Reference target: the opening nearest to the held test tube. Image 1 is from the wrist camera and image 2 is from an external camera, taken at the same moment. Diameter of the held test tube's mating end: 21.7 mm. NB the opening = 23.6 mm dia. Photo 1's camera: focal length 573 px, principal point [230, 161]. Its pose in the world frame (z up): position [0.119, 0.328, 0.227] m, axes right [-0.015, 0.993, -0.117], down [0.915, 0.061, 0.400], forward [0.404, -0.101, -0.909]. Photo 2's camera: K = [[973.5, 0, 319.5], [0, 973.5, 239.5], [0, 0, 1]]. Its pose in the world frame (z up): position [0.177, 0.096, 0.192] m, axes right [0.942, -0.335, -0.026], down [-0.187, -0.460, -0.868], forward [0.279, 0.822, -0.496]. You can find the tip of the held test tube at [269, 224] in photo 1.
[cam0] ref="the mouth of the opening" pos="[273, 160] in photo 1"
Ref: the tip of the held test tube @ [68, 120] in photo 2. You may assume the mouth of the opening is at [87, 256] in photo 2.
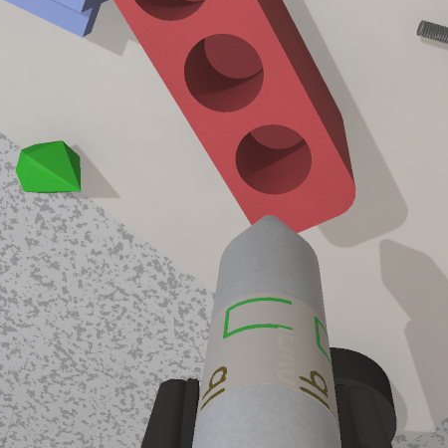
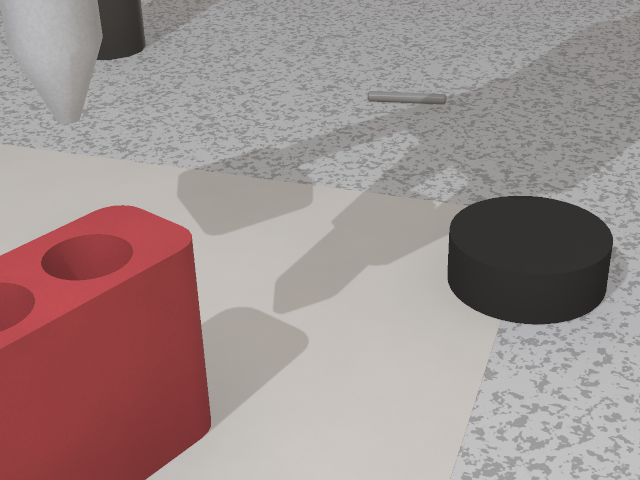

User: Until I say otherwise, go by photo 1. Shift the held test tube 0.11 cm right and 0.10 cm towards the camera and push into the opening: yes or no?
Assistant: No. That move goes the wrong way. Swing the held test tube's back end 3 degrees left, pivoting on its tip. Move the held test tube 0.11 cm left and 0.10 cm towards the camera. Then push it straight in.
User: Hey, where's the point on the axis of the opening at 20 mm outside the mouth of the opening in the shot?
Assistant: [269, 189]
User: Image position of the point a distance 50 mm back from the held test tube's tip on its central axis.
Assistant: [267, 373]
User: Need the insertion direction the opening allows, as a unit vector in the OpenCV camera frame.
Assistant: [0.12, -0.40, 0.91]
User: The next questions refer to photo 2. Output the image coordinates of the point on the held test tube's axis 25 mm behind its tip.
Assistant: [51, 17]
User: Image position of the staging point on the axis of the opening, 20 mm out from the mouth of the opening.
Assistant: [75, 187]
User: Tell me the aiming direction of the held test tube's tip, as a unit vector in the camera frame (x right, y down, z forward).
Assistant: [0.04, 0.89, 0.46]
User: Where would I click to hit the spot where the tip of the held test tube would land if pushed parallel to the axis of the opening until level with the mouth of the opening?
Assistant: [90, 253]
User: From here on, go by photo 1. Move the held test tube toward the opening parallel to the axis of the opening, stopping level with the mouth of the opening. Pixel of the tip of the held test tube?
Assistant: [276, 163]
